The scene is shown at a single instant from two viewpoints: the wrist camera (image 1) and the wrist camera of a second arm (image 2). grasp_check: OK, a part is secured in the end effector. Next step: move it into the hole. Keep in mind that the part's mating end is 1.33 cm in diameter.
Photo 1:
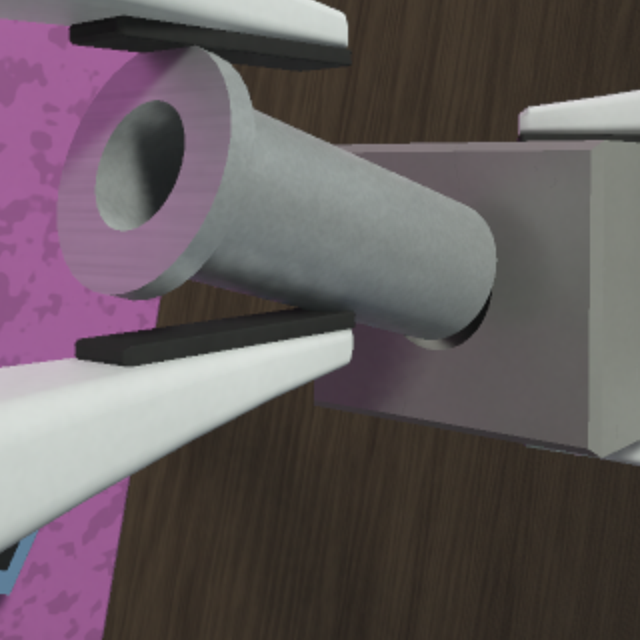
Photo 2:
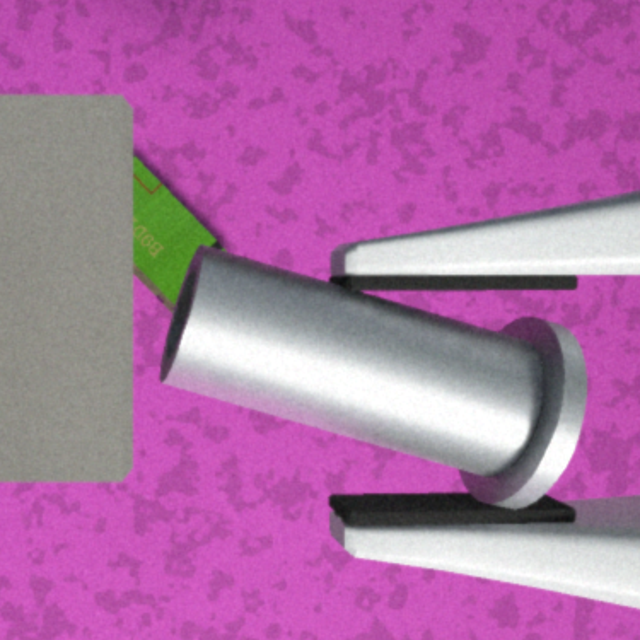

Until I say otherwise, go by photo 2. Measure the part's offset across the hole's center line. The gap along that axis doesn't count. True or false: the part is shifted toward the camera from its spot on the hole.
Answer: True

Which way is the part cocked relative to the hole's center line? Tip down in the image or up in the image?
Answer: up

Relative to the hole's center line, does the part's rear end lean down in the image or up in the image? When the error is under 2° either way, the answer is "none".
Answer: down

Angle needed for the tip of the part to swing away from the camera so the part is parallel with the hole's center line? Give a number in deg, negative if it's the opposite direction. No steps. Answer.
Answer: 1

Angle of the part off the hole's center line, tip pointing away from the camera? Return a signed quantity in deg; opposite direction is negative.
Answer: -1
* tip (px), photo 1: [438, 270]
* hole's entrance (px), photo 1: [433, 278]
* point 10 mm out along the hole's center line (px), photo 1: [366, 286]
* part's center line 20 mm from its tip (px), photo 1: [284, 215]
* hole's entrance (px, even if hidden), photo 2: [126, 297]
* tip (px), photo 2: [180, 313]
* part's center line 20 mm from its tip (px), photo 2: [386, 373]
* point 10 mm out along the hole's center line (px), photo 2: [228, 297]
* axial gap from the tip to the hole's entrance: 4.9 mm
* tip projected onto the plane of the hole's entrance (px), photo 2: [127, 313]
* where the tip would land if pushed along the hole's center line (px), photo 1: [468, 266]

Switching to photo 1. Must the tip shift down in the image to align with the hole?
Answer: yes

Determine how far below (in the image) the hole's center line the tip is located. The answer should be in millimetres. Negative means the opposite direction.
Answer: -0.7
